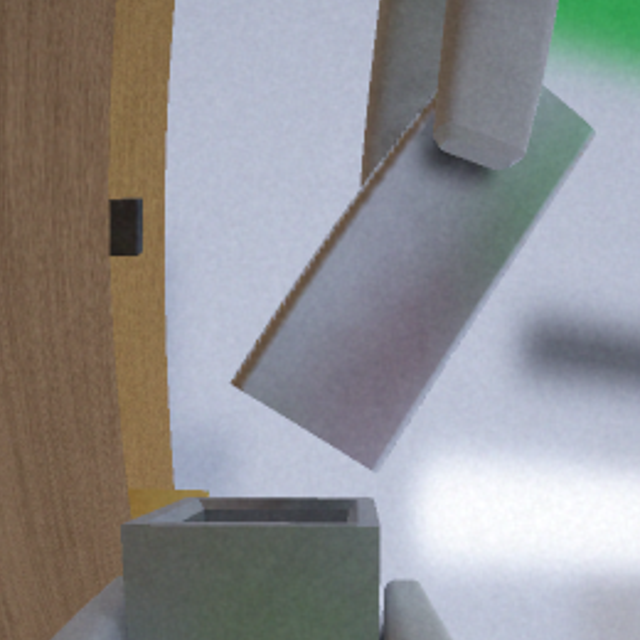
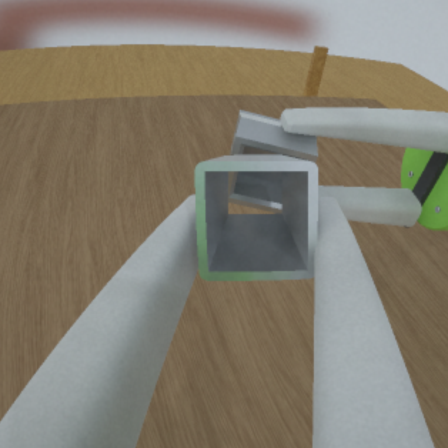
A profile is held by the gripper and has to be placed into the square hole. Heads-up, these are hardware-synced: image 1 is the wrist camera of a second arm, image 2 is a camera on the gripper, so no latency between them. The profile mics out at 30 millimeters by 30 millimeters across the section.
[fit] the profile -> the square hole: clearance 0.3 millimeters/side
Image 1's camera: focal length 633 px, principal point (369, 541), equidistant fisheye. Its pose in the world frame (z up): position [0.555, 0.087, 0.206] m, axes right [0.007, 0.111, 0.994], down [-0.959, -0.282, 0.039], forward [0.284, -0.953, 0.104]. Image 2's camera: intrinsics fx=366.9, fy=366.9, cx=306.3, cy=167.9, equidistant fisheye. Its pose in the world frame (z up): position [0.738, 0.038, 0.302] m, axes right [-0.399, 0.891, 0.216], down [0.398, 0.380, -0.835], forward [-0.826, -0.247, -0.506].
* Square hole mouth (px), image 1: (265, 508)
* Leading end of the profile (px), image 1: (297, 424)
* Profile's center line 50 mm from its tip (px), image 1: (433, 217)
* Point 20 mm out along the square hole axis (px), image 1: (264, 400)
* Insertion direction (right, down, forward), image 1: [-0.01, 0.98, 0.17]
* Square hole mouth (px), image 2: (267, 179)
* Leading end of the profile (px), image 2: (255, 187)
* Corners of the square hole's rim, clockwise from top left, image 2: (244, 147), (304, 162), (288, 207), (232, 195)
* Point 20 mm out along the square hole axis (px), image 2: (264, 204)
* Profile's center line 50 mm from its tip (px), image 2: (255, 203)
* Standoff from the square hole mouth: 16 mm
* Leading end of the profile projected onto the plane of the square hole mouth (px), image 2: (257, 168)
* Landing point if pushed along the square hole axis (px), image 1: (297, 505)
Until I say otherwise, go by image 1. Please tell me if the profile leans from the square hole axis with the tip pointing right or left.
Left
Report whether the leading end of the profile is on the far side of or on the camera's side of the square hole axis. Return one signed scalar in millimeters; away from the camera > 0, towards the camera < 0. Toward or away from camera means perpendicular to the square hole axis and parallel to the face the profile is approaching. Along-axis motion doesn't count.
6
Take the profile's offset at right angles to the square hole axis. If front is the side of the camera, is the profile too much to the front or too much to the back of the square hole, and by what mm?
Too much to the back, 6 mm.
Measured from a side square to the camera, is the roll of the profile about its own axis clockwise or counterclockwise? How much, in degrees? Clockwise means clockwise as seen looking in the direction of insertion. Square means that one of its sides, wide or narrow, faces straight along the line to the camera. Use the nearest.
Counterclockwise, 8 degrees
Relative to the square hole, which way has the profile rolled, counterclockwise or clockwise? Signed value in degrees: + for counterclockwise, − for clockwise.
14
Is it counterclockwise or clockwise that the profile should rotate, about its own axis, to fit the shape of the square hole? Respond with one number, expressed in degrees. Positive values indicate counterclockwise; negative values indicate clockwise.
-14
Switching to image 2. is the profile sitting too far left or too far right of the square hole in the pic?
too far left
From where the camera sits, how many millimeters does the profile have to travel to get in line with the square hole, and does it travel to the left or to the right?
5 mm, to the right
